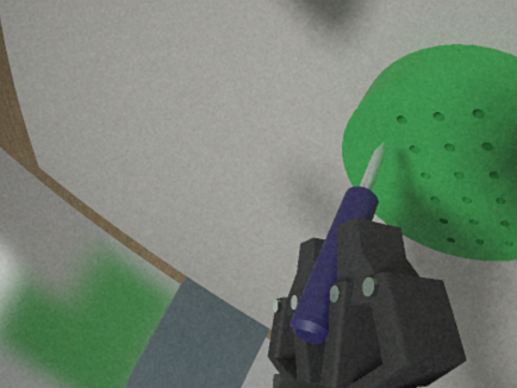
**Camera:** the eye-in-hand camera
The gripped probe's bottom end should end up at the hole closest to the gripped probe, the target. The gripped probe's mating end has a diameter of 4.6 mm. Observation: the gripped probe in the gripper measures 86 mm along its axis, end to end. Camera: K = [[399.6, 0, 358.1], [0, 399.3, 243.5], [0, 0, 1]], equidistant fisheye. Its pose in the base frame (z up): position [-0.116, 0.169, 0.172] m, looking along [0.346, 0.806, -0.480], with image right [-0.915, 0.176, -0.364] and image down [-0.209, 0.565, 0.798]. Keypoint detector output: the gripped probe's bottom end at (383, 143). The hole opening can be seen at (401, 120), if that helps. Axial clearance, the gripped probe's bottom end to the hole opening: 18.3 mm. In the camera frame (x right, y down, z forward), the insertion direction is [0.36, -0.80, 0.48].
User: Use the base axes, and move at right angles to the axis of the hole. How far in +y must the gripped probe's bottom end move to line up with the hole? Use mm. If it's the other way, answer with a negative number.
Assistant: 2
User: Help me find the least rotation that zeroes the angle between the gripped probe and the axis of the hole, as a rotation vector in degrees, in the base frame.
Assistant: [-5, 6, 0]
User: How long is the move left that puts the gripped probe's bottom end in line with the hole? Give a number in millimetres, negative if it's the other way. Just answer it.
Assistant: -2
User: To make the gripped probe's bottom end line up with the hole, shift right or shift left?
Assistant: right
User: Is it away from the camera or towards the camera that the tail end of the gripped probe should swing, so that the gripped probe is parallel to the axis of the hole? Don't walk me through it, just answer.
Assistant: away
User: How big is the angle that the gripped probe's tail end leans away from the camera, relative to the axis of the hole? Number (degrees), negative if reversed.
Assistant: -7
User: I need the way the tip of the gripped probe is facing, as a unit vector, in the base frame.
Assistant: [0.11, 0.09, -0.99]
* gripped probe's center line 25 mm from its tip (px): (367, 184)
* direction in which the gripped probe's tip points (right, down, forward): [0.28, -0.76, 0.58]
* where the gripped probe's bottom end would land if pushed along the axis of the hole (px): (397, 116)
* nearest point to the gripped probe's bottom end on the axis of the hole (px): (388, 147)
